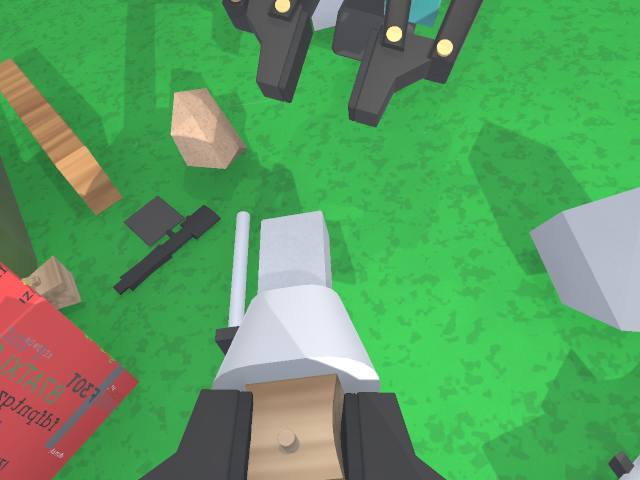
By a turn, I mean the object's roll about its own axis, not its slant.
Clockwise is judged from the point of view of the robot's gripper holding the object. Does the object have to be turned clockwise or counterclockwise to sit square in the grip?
Clockwise
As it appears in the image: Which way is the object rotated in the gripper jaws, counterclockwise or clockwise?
Counterclockwise
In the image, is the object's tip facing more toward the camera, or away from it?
Away
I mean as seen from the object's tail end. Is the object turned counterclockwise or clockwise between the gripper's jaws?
Counterclockwise
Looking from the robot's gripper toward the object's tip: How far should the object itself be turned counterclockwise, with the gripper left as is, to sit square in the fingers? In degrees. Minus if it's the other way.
-13.6
